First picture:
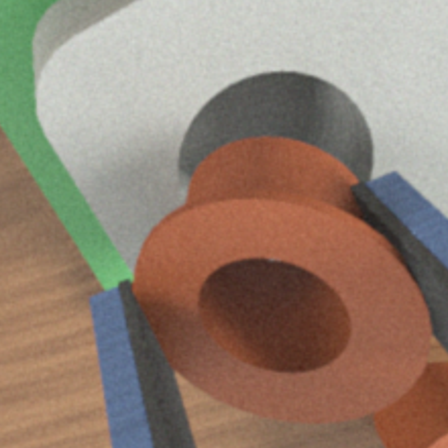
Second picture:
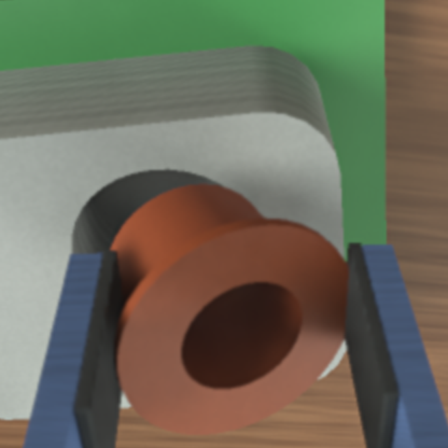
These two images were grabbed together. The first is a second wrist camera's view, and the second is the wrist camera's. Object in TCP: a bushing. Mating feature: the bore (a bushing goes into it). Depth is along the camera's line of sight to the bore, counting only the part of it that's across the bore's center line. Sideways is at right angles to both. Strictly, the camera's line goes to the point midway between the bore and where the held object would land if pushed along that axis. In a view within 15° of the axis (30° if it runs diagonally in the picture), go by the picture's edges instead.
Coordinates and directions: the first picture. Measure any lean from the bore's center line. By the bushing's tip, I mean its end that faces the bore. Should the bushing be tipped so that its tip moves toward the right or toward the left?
Its tip should move toward the left.
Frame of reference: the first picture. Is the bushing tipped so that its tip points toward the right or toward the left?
Its tip points toward the right.
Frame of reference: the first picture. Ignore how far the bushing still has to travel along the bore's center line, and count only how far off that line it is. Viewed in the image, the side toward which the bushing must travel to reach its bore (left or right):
Right
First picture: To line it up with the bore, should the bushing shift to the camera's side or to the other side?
the camera's side
